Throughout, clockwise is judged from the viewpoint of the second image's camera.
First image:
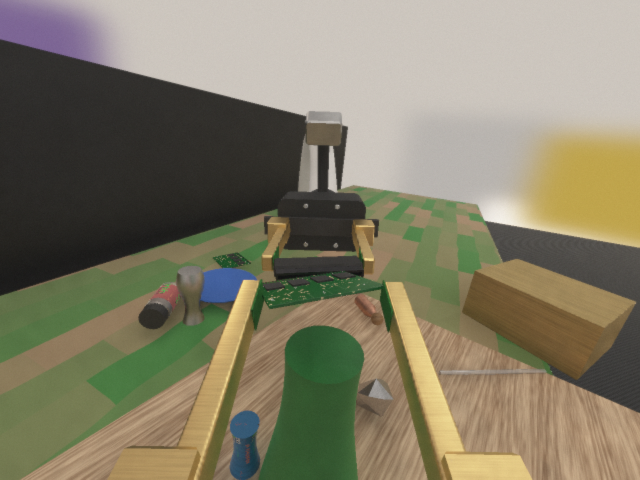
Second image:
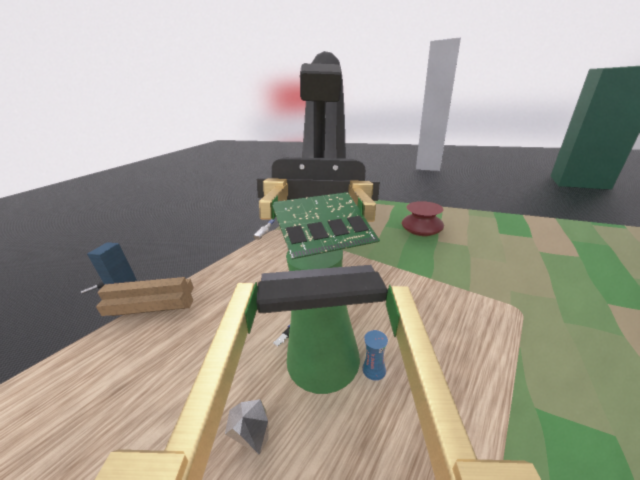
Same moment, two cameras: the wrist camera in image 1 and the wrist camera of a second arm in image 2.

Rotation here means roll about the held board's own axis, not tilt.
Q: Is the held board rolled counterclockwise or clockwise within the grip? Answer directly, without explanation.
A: Clockwise
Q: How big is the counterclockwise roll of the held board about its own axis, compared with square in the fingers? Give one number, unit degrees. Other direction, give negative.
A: -5
